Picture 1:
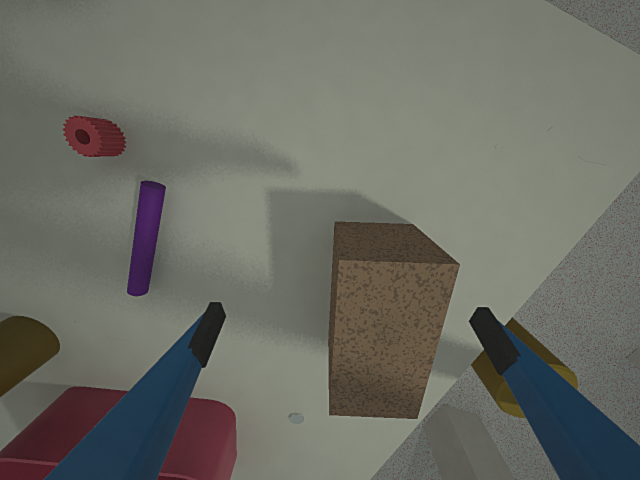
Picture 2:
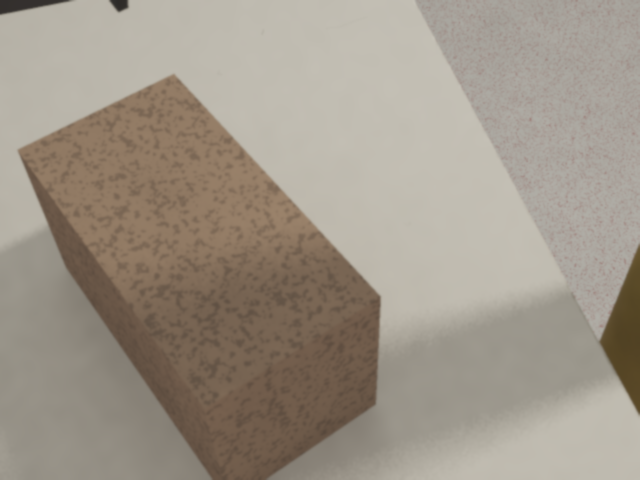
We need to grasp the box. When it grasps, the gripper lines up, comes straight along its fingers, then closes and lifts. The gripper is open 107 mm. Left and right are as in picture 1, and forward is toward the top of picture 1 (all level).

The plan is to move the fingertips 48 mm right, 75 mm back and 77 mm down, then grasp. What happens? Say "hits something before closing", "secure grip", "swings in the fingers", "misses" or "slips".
secure grip
